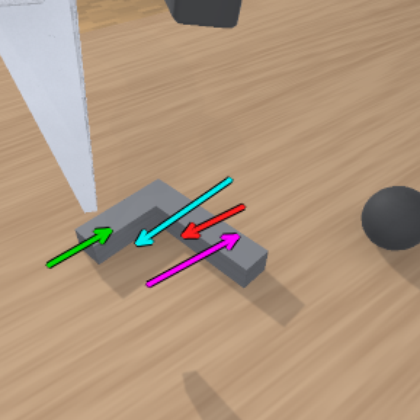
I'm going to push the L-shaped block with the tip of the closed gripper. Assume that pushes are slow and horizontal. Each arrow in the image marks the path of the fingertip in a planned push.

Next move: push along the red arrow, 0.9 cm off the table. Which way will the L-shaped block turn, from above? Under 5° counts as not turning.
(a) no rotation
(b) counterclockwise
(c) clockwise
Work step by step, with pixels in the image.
The push goes from [242, 206] to [184, 235].
In the image, it goes mostly left.
The center of mass is at [170, 228].
The push's line passes below the center of mass.
Pushing left, below the center of mass, turns it clockwise.
Answer: c
